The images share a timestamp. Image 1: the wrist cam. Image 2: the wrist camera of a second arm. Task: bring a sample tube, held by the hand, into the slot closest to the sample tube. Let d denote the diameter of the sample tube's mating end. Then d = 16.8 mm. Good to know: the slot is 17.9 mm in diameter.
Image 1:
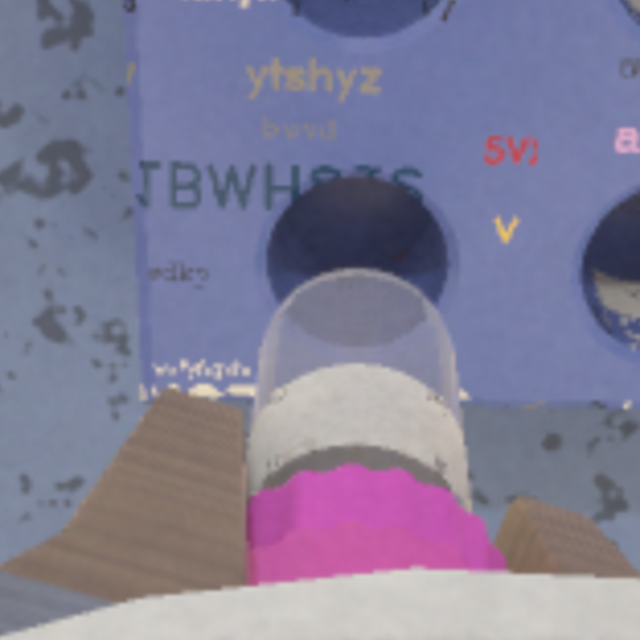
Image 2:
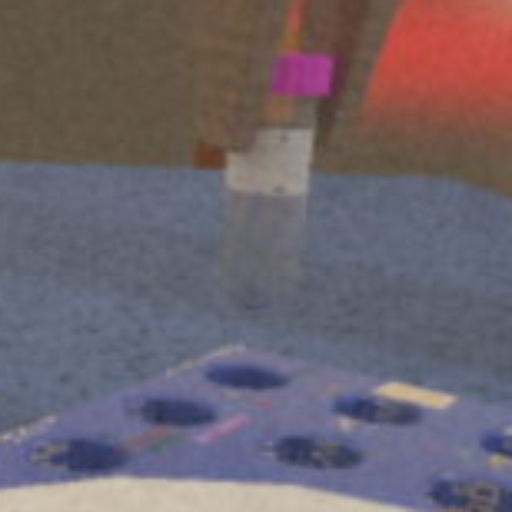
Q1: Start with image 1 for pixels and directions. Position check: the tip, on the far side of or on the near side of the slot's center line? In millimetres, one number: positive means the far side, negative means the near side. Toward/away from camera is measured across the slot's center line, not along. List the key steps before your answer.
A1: Image 1: tip at (357, 328), slot at (357, 268)
Image 2: tip at (253, 308), slot at (245, 375)
Let g be the gap along the axis, d the offset away from image 1's camera, and s the offset to the right in image 1
s ≈ 0.1 mm
In image 1 it looks 5.3 mm out along the axis: 0.37 g + 0.93 d = 5.3
In image 2 it looks 14.6 mm out along the axis: 0.96 g + 0.13 d - 0.26 s = 14.6
Solving: g = 15.3 mm, d = -0.4 mm
=> -0.4
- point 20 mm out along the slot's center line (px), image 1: (356, 354)
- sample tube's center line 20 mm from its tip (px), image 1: (356, 430)
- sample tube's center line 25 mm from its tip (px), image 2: (265, 191)
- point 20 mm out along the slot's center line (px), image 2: (254, 286)
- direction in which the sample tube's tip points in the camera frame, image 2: [-0.06, 0.94, 0.34]
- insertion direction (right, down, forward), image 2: [-0.06, 0.94, 0.34]
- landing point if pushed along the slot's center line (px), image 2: (246, 375)
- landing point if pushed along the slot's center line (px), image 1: (358, 264)
